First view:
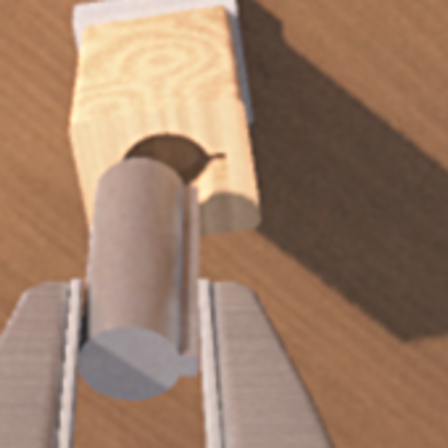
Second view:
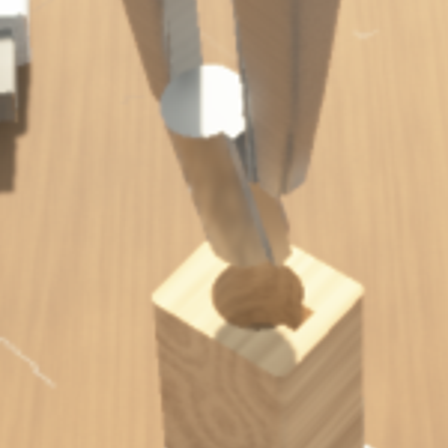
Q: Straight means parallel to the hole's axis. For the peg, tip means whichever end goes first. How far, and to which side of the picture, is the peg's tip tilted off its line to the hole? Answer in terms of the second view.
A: 10° to the right
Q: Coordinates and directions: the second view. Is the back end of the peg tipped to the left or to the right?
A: left
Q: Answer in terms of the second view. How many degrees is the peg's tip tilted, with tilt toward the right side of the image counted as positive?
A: 10°
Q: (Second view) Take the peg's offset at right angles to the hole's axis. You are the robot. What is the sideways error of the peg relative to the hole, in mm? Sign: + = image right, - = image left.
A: -1 mm
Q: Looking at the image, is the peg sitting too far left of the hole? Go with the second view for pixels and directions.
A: Yes
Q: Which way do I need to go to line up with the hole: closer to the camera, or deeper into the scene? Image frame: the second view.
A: Closer to the camera.
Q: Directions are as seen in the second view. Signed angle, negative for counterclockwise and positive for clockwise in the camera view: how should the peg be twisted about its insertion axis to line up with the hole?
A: -10°
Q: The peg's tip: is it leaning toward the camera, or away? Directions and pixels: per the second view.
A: away
